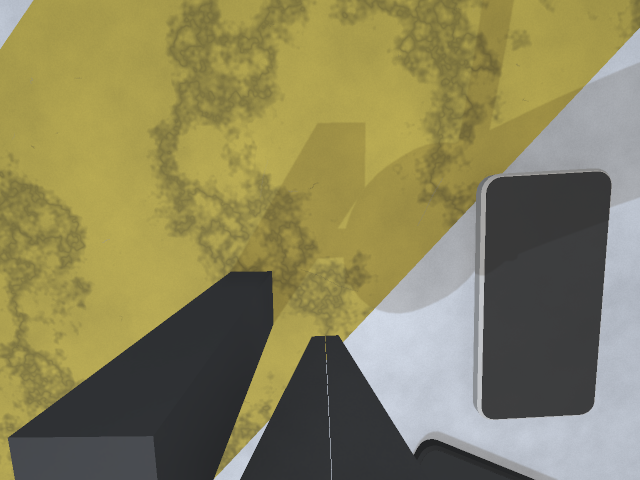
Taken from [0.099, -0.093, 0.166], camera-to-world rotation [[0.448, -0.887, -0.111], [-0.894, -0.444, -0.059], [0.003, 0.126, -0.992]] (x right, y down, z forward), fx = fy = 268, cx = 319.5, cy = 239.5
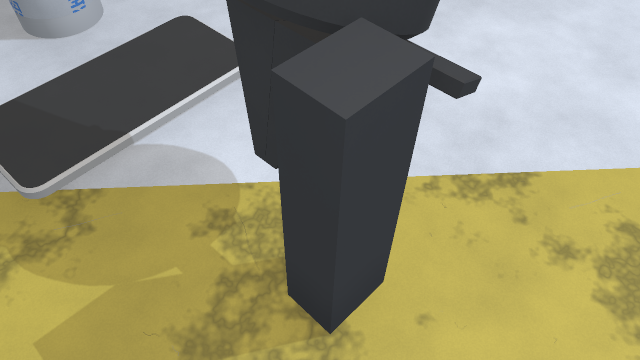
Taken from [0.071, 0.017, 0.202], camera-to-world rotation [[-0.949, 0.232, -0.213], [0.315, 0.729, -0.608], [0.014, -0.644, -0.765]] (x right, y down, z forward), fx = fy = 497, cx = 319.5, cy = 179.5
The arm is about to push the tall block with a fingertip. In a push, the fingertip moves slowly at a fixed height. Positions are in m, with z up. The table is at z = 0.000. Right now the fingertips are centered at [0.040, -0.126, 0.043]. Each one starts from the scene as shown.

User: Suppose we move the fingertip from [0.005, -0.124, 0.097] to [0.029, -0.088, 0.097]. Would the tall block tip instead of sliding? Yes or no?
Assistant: Yes

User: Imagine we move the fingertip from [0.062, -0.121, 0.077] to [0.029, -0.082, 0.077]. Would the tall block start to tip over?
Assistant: Yes
